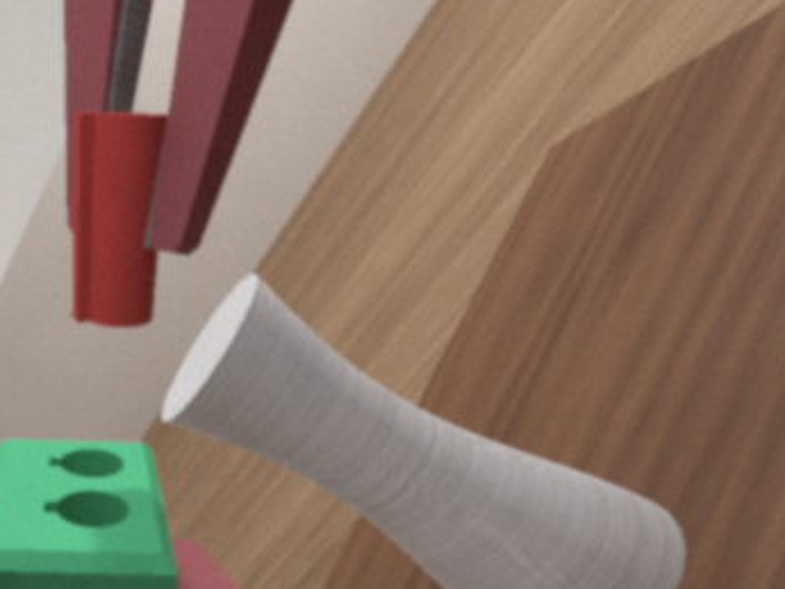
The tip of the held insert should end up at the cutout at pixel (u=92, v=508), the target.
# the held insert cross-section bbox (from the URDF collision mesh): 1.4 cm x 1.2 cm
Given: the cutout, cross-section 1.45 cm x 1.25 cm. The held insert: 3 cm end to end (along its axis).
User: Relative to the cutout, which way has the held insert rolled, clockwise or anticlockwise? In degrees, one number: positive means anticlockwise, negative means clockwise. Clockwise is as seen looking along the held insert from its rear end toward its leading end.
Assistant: +17
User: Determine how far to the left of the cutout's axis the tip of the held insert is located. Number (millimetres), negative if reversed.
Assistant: -2.8
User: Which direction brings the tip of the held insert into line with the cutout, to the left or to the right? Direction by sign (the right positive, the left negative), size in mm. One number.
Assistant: -2.8
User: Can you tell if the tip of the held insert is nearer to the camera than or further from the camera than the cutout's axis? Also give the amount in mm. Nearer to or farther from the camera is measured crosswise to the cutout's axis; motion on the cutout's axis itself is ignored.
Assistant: further, 21.0 mm
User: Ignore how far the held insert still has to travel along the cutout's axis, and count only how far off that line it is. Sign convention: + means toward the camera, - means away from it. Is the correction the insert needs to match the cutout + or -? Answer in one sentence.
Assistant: The correction is +.
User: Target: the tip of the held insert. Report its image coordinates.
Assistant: [118, 317]
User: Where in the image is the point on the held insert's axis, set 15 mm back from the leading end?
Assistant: [123, 223]
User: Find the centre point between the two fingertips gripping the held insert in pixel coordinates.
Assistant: [126, 244]
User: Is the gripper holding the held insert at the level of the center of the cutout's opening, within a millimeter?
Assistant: no
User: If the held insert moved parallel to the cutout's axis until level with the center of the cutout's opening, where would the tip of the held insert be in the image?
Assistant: [110, 455]
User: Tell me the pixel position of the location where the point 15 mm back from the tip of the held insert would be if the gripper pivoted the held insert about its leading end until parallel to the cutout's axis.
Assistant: [123, 222]
